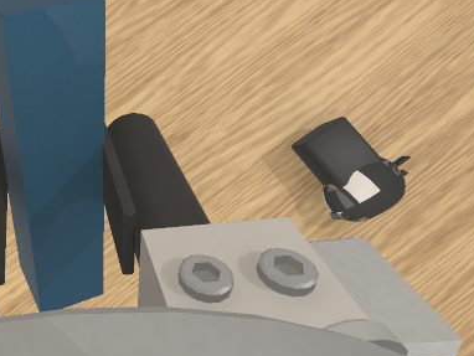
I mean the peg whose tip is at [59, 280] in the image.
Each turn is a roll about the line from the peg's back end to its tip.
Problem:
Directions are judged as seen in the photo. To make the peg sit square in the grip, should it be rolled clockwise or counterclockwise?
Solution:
clockwise
